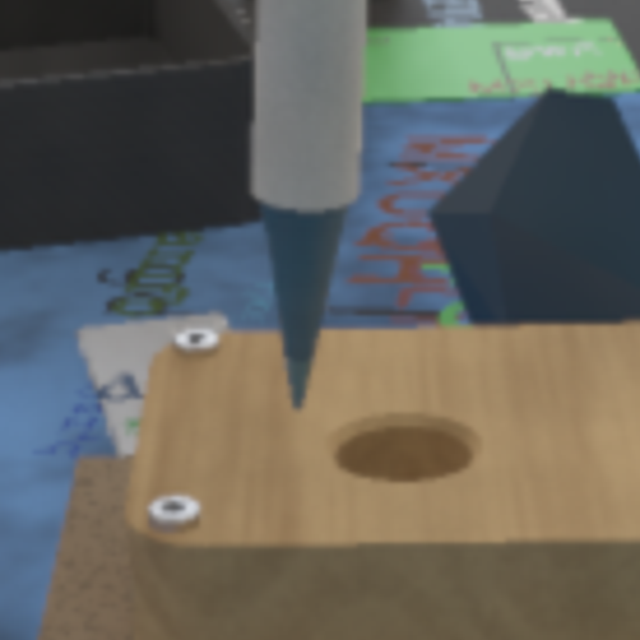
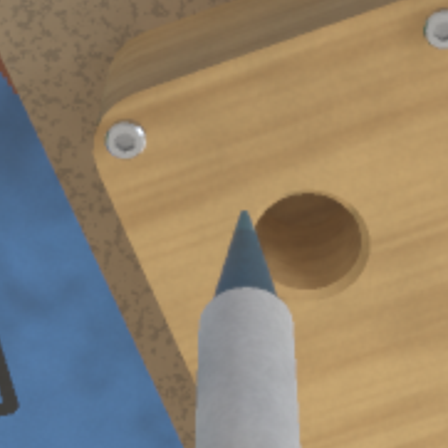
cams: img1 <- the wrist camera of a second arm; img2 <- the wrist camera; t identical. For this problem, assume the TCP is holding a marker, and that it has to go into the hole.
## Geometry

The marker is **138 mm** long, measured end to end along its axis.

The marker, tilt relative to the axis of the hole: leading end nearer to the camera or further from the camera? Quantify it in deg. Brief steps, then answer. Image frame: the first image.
If it were straight, the marker would be seen about 65° from end-on
It's seen about 64° from end-on
Its rear end leans 65 - 64 = 1° nearer to the camera, so its leading end points further from the camera
So: Further, 1°
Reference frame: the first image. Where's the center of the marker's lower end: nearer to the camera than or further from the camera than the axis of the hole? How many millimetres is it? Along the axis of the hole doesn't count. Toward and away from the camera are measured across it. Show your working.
The first image: leading end at (297, 408), hole at (403, 446)
The second image: leading end at (244, 213), hole at (307, 246)
Let g be the gap along the axis, d the offset away from the first image's camera, and s the offset to the right in the first image
s ≈ -11.4 mm
In the first image it looks 4.2 mm out along the axis: 0.9 g + 0.43 d + 0.01 s = 4.2
In the second image it looks -8.0 mm across the axis (right is positive): 0.96 d + 0.29 s = -8.0
Solving: g = 7.1 mm, d = -4.9 mm
So: Nearer, 4.9 mm
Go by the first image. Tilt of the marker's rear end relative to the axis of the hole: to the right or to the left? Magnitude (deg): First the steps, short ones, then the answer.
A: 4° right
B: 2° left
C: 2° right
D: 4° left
Leading end at (297, 408)
30 mm back along its center line: (306, 146)
If it were straight, that would be at (287, 144)
The difference has a component of 19.8 px to the right
At about 9.62 px/mm, that's 19.8 / 9.62 = 2.1 mm
Its rear end leans asin(2.1 / 30) = 4° that way, so its leading end points to the left
So: A
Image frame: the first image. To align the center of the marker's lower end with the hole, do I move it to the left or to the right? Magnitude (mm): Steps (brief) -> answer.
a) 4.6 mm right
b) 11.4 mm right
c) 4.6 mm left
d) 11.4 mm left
Leading end at (297, 408), hole at (403, 446)
Gap along the axis ≈ 7.1 mm
Pushed straight in, it lands at (299, 468)
Its miss has a component of 104.2 px to the left
Scale that way ≈ 9.15 px/mm
Offset = 104.2 / 9.15 = 11.4 mm
So: b
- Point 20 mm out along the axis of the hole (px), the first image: (399, 277)
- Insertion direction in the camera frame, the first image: [0.05, 0.95, 0.31]
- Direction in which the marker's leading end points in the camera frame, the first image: [-0.01, 0.94, 0.33]
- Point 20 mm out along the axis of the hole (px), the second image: (312, 324)
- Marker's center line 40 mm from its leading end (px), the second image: (247, 408)
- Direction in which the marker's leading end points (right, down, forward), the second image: [-0.01, -0.41, 0.91]
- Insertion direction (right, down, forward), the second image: [-0.01, -0.35, 0.94]
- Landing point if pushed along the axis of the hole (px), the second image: (244, 188)
